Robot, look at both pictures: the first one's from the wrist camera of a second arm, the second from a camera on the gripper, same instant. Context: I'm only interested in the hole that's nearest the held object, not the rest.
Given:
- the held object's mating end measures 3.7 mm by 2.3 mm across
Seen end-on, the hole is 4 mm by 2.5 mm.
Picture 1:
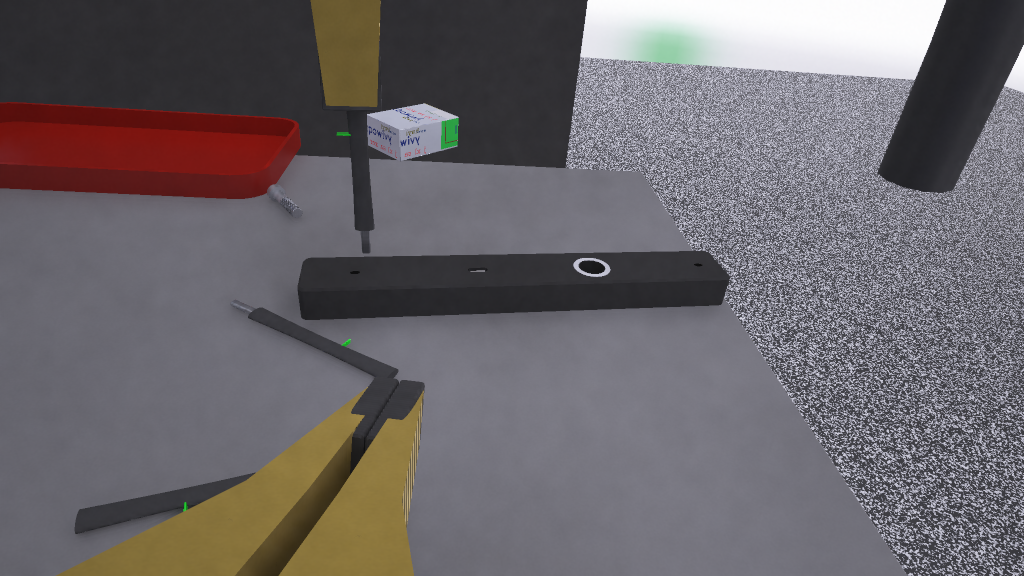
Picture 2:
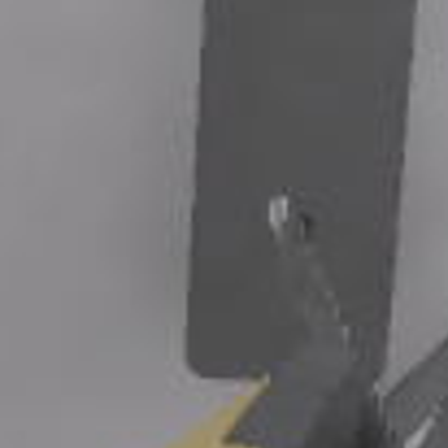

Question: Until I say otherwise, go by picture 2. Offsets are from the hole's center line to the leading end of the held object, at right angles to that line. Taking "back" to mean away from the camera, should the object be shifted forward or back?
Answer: back
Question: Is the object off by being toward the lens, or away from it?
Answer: Toward the lens, 5 mm.
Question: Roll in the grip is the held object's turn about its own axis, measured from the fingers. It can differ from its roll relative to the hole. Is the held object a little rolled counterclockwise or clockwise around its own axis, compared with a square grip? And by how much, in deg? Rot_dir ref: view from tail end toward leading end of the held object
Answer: Unclear from this view: somewhere between 11 deg clockwise and 26 deg counterclockwise. A closer look or another angle would help.
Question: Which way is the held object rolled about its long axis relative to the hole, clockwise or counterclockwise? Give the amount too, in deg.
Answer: Hard to tell from this view: probably between 26 deg clockwise and 11 deg counterclockwise. A closer look or another angle would help.
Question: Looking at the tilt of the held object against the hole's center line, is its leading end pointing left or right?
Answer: left
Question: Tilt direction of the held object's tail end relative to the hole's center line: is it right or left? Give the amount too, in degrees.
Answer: right, 12 deg
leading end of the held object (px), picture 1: (366, 251)
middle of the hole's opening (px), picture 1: (354, 272)
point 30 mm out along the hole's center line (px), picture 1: (350, 209)
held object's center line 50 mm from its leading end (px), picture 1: (359, 152)
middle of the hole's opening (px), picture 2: (300, 229)
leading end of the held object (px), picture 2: (278, 210)
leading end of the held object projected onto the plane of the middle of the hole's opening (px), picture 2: (285, 191)
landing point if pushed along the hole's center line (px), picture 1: (367, 269)
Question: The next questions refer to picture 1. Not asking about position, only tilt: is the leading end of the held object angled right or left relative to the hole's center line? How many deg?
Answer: right, 1 deg
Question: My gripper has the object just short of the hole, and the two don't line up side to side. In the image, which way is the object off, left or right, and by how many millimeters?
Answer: Right, 5 mm
